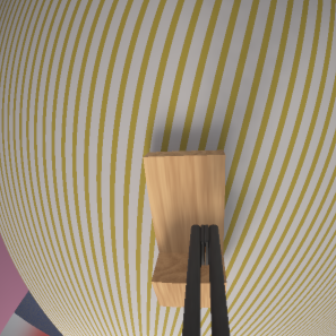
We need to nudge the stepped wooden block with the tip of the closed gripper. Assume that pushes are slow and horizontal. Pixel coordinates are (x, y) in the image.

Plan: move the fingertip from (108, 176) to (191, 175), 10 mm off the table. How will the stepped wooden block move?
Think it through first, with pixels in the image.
In the image, it goes mostly right.
The center of mass is at (189, 250). Projected to the push's height, it's at (190, 245).
The push's line passes above the center of mass.
Pushing right, above the center of mass, turns it clockwise.
Answer: It slides, and turns clockwise by about 30° (seen from above).
